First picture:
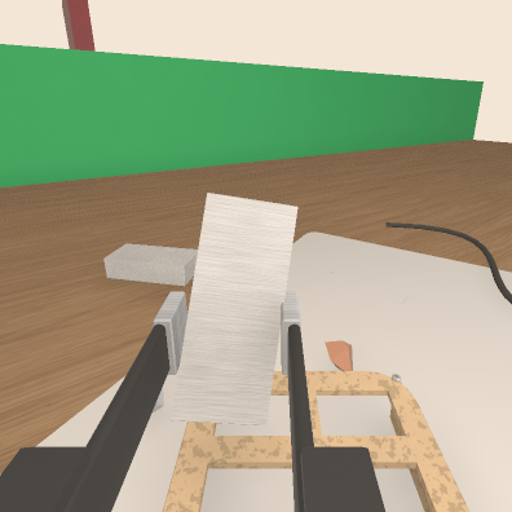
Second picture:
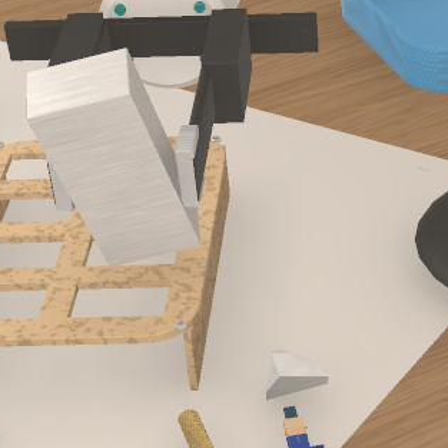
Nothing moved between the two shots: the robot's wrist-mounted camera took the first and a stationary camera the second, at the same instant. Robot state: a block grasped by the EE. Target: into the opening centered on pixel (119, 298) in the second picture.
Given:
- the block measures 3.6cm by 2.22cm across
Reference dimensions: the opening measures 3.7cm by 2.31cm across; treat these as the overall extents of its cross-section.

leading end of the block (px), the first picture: [220, 405]
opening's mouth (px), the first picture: [256, 411]
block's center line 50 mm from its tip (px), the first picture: [238, 285]
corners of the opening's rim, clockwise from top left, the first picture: [221, 390], [293, 390], [296, 435], [212, 435]
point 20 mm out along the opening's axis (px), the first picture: [255, 377]
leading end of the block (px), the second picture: [153, 234]
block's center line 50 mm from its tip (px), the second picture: [111, 151]
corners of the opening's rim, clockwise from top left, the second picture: [77, 282], [171, 280], [163, 315], [66, 317]
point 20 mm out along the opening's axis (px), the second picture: [112, 255]
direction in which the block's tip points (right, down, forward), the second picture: [0.18, 0.56, 0.81]
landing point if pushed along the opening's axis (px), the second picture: [160, 276]
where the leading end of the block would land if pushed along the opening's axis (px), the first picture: [222, 441]

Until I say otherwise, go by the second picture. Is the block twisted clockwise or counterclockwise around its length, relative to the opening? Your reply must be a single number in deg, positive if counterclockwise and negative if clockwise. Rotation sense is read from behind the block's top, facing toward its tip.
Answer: 7

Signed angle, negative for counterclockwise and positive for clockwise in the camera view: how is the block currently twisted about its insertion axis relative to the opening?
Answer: -7°

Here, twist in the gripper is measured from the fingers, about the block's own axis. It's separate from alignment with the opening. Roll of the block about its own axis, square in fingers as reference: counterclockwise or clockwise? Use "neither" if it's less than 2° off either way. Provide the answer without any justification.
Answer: counterclockwise

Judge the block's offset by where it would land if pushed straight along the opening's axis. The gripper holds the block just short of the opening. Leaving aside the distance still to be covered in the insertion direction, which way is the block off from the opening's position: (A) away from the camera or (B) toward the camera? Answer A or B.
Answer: A

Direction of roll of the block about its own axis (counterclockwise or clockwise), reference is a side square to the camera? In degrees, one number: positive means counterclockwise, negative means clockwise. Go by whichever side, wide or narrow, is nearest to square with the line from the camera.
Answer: -17

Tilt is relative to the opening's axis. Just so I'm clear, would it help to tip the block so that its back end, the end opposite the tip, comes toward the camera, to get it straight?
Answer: No

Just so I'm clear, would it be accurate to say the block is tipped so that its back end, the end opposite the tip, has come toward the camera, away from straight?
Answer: Yes

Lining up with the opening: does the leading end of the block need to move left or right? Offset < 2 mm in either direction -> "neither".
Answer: left

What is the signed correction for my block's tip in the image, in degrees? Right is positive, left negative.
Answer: -13°

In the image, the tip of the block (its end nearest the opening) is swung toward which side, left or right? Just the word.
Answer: right

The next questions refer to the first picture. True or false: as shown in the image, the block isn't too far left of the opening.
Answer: False

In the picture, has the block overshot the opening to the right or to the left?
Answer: It has overshot to the left.
